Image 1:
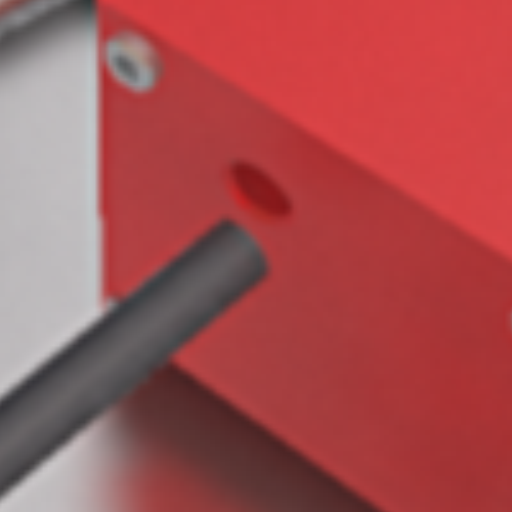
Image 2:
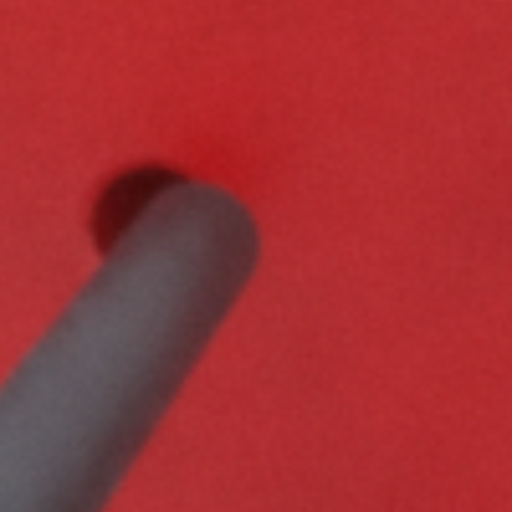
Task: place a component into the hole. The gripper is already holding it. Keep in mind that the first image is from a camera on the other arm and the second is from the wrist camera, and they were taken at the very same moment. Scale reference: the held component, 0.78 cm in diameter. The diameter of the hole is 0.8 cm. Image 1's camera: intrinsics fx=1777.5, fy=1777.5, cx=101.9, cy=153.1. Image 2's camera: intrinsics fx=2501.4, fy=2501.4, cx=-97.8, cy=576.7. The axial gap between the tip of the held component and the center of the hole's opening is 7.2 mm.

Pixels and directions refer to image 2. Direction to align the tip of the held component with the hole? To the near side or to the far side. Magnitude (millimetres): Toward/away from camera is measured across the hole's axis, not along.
Far side, 2.1 mm
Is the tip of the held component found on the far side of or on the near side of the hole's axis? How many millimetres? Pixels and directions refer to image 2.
Near side, 2.1 mm
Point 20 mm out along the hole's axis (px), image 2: (123, 335)
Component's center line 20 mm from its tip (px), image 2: (122, 348)
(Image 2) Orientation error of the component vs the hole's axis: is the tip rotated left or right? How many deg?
Right, 8.2 deg
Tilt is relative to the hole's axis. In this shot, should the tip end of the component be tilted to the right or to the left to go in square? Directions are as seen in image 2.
It should be tilted to the left.
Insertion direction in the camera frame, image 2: [0.17, -0.42, 0.89]
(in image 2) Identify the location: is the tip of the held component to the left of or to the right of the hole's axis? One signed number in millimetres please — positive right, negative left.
3.1
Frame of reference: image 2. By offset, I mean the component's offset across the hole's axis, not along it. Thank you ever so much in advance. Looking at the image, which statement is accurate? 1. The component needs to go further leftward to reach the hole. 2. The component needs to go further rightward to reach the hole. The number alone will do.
1
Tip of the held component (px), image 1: (243, 248)
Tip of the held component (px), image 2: (198, 244)
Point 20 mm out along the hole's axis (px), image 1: (139, 323)
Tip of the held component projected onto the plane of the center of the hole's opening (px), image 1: (283, 203)
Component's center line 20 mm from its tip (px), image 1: (100, 366)
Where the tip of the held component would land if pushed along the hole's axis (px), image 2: (205, 210)
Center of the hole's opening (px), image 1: (256, 194)
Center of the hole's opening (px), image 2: (150, 230)
